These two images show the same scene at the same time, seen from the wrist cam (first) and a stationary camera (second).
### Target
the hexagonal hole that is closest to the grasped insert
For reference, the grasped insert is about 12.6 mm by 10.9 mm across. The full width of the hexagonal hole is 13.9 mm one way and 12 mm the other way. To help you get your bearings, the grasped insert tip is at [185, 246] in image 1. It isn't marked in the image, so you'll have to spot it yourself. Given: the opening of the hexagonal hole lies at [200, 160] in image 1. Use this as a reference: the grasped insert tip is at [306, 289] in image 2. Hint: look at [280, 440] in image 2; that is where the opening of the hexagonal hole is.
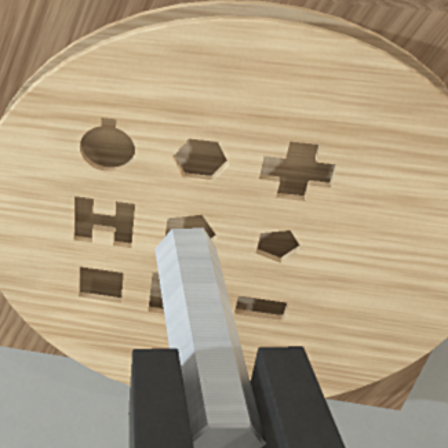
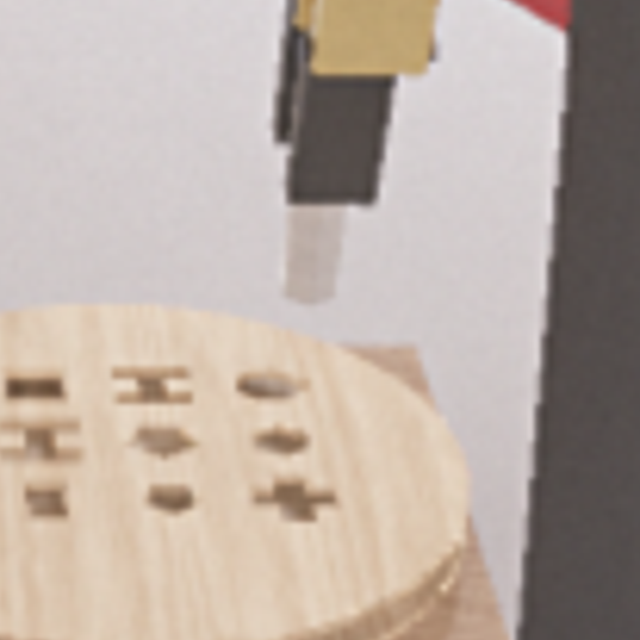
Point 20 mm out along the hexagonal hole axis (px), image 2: [287, 357]
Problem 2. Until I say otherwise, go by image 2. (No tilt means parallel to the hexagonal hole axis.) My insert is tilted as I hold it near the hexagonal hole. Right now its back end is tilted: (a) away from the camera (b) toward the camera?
b
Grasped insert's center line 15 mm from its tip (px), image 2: [313, 232]
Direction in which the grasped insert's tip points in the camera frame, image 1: [-0.01, -0.58, 0.81]
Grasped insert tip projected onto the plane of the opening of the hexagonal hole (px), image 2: [293, 434]
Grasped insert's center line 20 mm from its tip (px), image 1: [200, 323]
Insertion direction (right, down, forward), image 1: [0.17, -0.58, 0.80]
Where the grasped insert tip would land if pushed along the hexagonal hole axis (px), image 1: [192, 149]
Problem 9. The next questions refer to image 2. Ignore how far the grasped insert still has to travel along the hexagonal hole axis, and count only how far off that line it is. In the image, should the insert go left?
Yes
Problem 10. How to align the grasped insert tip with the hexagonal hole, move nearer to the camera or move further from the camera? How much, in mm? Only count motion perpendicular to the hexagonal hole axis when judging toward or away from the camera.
Nearer, 2.9 mm
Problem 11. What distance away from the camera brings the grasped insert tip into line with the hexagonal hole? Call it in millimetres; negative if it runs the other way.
-2.9
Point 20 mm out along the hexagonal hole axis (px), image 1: [198, 212]
